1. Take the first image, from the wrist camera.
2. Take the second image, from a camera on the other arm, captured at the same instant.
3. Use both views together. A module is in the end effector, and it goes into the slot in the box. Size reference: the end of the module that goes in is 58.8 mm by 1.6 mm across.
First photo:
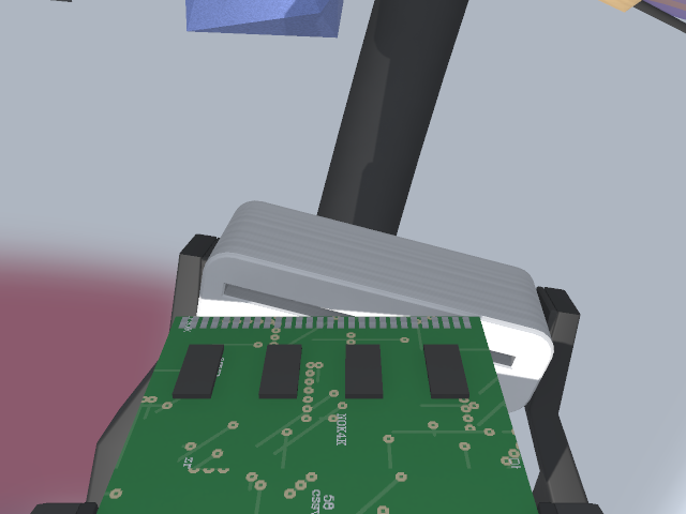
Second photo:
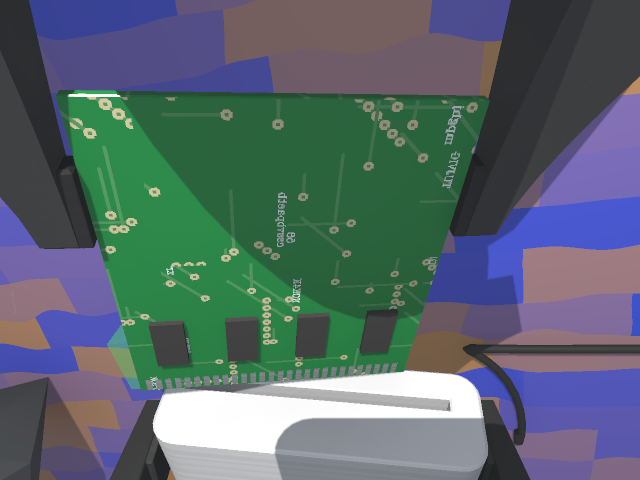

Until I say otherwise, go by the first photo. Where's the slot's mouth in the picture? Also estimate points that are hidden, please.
(370, 326)
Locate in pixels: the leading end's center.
(327, 319)
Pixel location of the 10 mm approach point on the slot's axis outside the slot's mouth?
(367, 358)
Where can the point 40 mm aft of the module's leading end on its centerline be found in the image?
(319, 490)
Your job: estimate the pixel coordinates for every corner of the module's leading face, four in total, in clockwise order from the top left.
(180, 315), (474, 315), (473, 322), (181, 322)
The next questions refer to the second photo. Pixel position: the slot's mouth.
(315, 393)
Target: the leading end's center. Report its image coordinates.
(277, 378)
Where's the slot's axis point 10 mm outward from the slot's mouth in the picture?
(314, 366)
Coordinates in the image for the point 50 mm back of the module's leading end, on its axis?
(282, 199)
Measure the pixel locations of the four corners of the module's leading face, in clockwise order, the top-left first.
(146, 384), (398, 366), (399, 372), (145, 391)
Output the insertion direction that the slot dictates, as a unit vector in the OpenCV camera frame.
[0.02, 0.76, 0.65]
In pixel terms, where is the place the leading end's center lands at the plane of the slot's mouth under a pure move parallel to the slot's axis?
(278, 385)
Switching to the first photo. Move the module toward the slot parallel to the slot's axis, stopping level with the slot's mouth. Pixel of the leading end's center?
(329, 311)
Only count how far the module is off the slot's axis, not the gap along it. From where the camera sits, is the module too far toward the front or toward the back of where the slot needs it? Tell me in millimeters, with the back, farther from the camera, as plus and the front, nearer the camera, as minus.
-2.3 mm
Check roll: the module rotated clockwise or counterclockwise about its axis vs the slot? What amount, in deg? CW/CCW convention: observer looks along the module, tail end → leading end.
Counterclockwise, 14 degrees
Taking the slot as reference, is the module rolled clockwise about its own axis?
No
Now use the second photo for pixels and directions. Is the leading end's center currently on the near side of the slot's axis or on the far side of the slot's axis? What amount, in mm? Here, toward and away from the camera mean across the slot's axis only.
Far side, 3.1 mm
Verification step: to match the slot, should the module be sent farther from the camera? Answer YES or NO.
NO
